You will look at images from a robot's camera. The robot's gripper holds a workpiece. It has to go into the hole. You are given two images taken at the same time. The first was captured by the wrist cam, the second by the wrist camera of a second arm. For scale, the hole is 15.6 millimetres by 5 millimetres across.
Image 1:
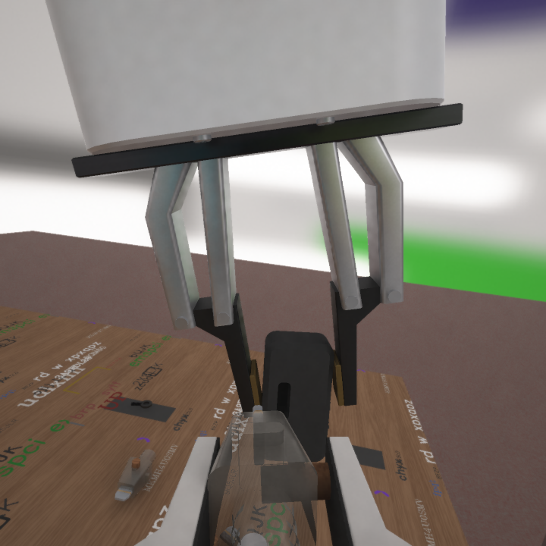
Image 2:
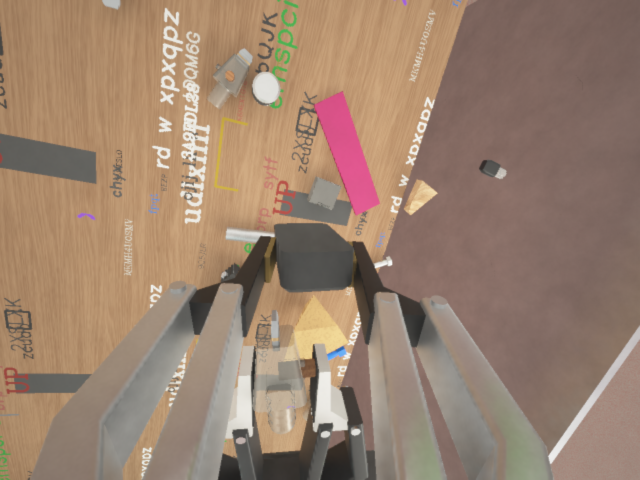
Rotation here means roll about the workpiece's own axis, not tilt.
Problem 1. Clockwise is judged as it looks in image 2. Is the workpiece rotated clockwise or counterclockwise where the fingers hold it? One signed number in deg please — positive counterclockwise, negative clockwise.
0
